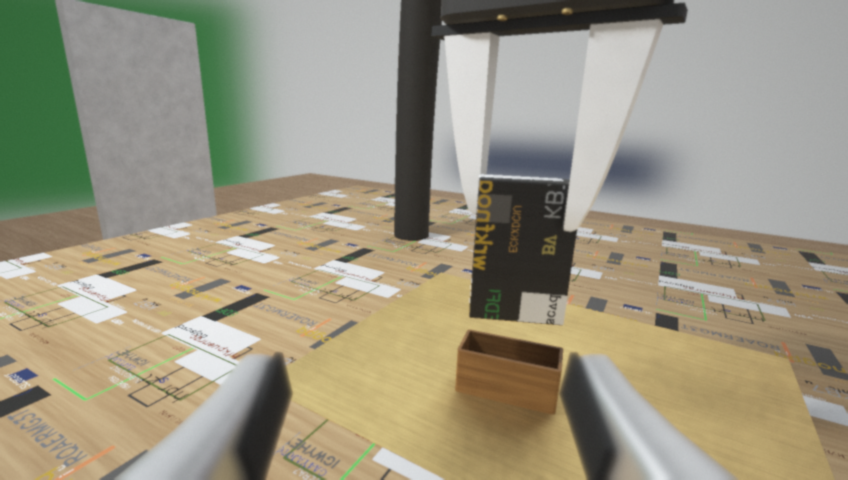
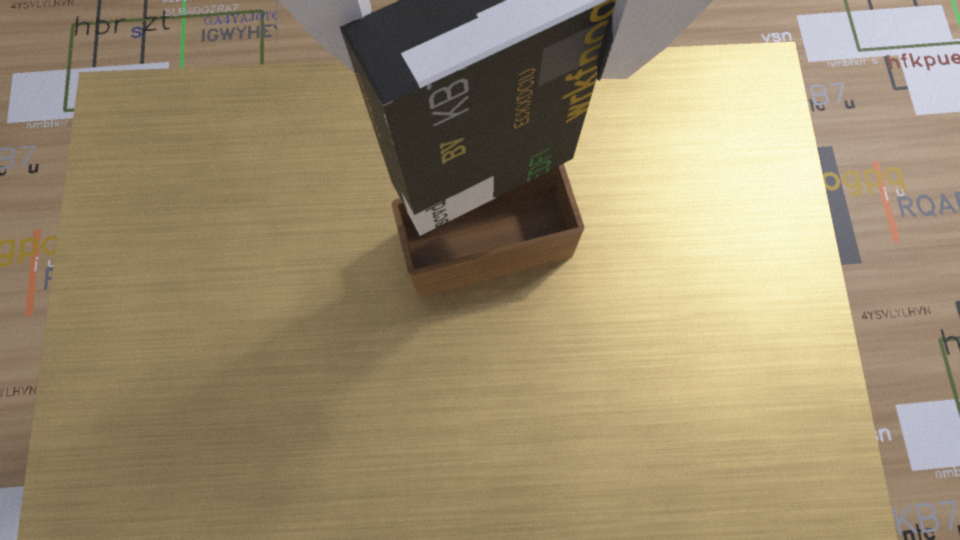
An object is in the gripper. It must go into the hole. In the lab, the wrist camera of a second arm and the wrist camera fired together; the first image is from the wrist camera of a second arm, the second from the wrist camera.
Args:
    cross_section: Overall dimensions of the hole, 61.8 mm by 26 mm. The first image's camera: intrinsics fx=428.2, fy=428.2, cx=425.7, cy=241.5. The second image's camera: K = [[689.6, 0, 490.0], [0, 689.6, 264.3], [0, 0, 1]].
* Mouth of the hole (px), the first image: [510, 348]
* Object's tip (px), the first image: [514, 314]
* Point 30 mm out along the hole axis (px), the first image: [515, 307]
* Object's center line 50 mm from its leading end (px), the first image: [522, 238]
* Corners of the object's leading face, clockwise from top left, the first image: [470, 304], [555, 311], [561, 325], [470, 317]
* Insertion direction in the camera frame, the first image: [-0.03, 0.95, 0.30]
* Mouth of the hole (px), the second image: [487, 215]
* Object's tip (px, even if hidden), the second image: [482, 171]
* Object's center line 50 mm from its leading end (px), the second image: [482, 94]
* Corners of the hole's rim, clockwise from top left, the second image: [397, 204], [558, 164], [578, 227], [413, 269]
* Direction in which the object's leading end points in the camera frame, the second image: [-0.01, 0.27, 0.96]
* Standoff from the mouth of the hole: 27.6 mm
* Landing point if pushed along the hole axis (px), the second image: [483, 202]
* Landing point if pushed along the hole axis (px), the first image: [510, 352]

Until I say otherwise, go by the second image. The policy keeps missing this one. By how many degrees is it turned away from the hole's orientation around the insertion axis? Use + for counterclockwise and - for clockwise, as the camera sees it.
13°

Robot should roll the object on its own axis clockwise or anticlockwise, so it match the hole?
clockwise

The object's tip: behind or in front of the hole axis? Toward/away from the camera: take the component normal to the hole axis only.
Behind

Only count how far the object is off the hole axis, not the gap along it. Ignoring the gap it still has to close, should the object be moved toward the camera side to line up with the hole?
Yes

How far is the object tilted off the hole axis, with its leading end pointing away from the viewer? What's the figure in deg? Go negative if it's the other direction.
1

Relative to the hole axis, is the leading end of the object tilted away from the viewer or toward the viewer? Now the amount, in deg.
Away, 1°

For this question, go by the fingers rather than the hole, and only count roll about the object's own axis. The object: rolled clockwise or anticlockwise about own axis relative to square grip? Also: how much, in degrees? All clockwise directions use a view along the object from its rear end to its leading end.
Anticlockwise, 29°
